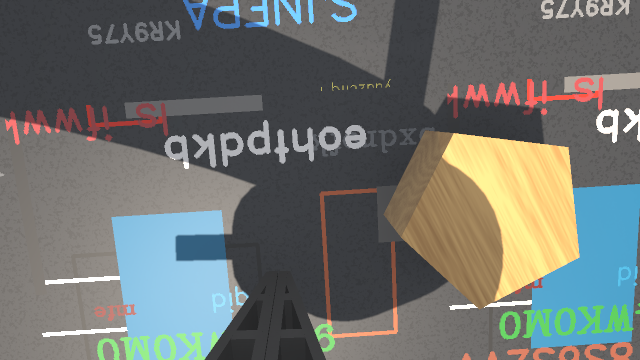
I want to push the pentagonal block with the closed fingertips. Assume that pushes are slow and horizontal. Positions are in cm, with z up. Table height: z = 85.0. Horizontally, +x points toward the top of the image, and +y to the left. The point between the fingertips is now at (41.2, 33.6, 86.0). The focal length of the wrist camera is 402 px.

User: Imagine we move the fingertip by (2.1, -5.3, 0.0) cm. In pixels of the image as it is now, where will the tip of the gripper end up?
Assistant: (432, 226)

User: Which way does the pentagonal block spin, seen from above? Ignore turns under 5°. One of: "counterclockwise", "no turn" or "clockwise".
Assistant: no turn

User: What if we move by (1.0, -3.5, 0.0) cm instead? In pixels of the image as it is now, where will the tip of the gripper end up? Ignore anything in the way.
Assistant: (380, 257)

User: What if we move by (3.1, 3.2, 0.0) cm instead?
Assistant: (180, 199)
